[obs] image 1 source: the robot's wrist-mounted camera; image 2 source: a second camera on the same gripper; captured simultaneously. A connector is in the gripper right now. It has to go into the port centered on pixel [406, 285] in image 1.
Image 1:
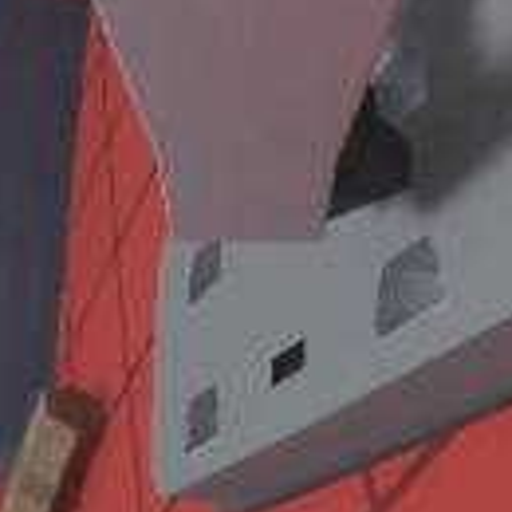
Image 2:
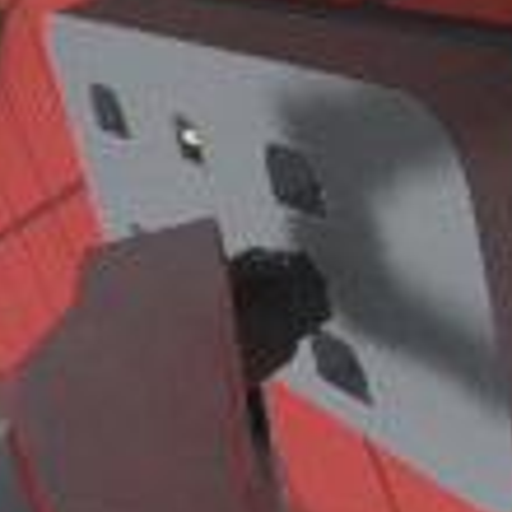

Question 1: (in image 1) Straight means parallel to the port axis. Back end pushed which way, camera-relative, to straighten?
Away from the camera.
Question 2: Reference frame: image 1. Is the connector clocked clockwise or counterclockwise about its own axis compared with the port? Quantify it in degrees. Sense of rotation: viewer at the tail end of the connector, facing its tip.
counterclockwise, 1°
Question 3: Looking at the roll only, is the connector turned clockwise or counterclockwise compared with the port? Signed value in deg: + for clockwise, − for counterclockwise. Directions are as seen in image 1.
-1
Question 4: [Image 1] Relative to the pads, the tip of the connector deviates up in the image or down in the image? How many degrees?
Can't tell exactly from this view: probably between 2° up and 26° down. I'd look again from closer, or from another side.
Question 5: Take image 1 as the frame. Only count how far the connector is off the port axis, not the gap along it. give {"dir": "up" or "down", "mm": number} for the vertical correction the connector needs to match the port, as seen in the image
{"dir": "down", "mm": 15}
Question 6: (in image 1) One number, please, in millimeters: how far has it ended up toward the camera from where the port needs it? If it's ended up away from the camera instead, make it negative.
-9 mm
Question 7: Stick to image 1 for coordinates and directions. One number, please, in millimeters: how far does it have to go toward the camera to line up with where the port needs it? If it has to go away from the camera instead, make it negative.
+9 mm
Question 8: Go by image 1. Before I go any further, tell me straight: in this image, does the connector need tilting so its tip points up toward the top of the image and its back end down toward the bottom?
Yes
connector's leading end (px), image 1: (367, 173)
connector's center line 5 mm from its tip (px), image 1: (344, 160)
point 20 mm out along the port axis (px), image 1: (277, 262)
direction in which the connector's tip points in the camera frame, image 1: [0.71, 0.38, 0.59]
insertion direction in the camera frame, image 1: [0.91, 0.20, 0.36]
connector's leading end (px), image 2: (285, 280)
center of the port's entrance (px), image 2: (338, 363)
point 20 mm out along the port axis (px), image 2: (229, 415)
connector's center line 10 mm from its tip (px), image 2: (242, 308)
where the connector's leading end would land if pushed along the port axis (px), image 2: (313, 267)
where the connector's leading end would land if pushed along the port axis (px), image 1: (397, 180)
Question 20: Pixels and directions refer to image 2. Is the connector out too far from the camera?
No
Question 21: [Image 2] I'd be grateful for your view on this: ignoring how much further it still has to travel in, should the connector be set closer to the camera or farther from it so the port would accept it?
farther
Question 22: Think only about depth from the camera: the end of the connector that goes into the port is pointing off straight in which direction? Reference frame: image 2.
Away from the camera
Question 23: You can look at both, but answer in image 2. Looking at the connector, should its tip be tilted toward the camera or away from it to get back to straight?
toward
